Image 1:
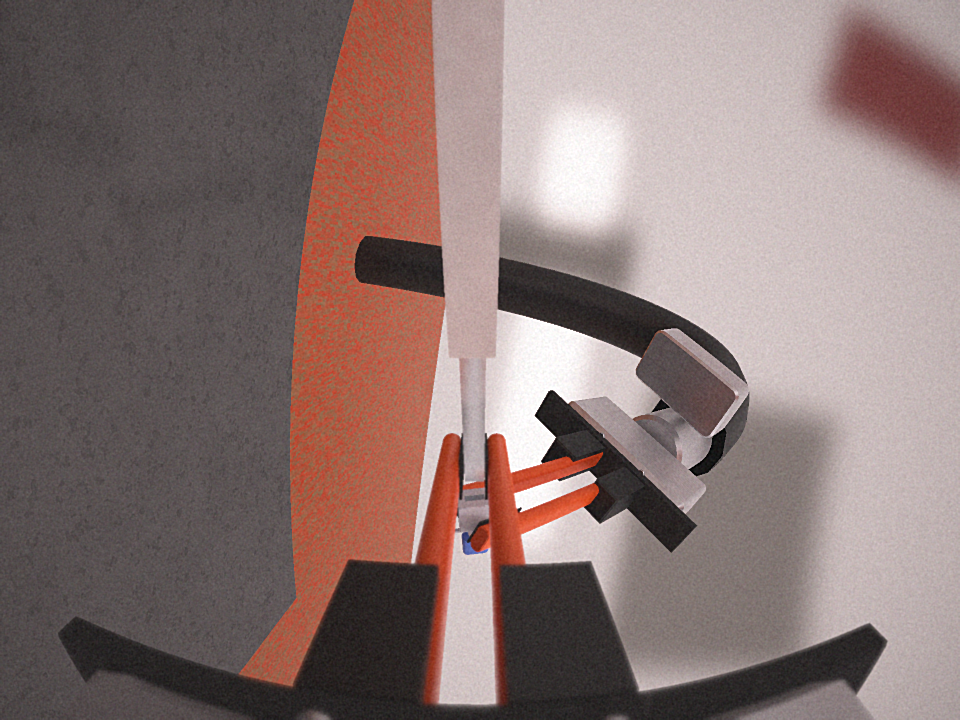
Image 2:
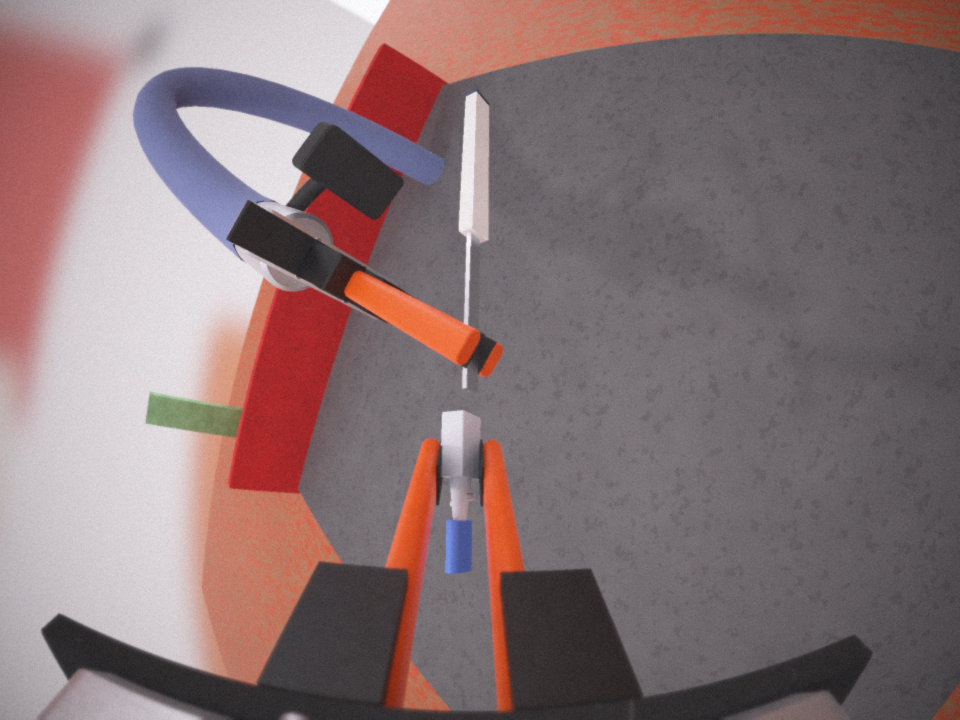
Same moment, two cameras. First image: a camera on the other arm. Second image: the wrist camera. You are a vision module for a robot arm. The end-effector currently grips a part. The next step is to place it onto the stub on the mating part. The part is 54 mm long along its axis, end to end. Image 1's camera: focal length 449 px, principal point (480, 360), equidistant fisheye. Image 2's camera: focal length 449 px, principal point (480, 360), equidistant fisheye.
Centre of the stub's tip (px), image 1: (474, 479)
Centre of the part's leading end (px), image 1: (474, 497)
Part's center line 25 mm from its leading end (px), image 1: (475, 524)
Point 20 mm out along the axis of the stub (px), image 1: (475, 504)
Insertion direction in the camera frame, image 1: [0.00, -0.72, -0.70]
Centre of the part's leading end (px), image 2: (462, 415)
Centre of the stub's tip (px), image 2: (470, 390)
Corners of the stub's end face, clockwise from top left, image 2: (462, 388), (466, 387), (477, 392), (473, 393)
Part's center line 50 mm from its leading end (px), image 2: (459, 560)
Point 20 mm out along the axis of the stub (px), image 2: (468, 447)
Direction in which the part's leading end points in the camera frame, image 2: [0.01, -0.94, 0.34]
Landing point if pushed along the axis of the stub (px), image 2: (462, 391)
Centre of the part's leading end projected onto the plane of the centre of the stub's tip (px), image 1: (474, 487)

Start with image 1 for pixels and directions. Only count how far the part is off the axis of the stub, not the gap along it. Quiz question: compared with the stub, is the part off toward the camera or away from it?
Toward it

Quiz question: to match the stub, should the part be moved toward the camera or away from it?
Away from it

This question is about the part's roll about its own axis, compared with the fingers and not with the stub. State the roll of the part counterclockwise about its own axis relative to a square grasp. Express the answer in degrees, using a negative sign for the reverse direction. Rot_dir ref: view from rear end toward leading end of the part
+28

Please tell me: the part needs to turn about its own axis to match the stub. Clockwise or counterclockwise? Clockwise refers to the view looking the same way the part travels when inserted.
Counterclockwise

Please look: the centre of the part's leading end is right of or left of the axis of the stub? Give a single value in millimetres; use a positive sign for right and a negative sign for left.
0

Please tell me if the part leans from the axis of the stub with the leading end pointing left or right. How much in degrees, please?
0°

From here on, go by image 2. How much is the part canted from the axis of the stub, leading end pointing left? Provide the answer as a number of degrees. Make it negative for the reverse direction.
0
